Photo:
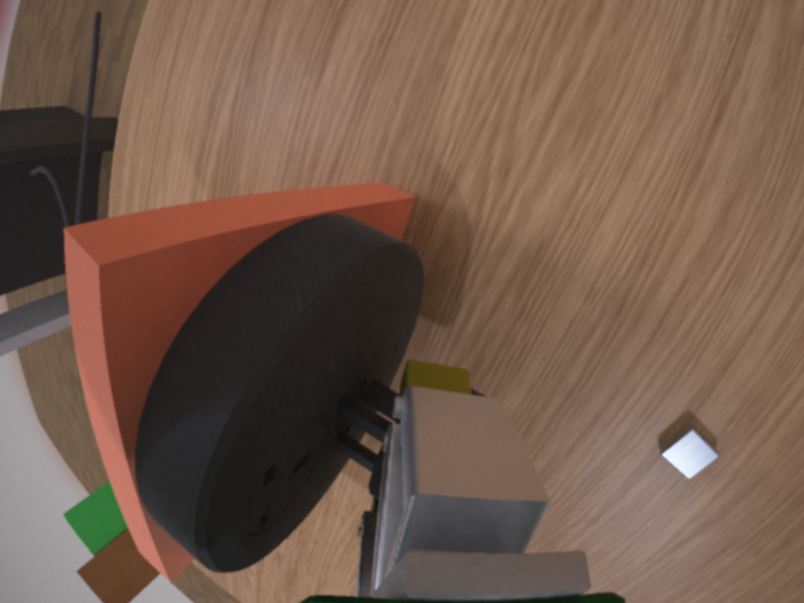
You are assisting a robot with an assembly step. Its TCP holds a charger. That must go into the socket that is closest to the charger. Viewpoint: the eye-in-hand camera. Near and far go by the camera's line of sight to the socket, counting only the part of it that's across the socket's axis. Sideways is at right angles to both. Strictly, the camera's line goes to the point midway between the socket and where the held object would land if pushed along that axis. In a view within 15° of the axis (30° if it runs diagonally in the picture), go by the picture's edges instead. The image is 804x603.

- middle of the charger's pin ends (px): (355, 403)
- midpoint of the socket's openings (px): (367, 396)
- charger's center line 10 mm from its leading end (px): (380, 419)
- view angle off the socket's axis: 78°
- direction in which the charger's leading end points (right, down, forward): [-0.86, -0.46, 0.22]
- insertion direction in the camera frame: [-0.88, -0.45, 0.17]
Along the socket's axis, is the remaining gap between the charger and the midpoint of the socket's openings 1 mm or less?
yes
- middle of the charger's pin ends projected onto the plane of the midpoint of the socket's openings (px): (353, 402)
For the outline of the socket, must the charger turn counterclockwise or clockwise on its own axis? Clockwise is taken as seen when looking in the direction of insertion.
clockwise
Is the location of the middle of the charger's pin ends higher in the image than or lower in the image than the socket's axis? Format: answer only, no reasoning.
lower
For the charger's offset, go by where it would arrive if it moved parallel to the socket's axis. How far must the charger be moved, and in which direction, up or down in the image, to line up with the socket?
4 mm up
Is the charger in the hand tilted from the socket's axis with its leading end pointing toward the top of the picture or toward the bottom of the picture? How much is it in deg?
up, 2°
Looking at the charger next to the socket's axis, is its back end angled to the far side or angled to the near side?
near side
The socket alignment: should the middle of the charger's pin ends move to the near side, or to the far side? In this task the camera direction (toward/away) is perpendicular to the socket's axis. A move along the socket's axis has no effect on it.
far side
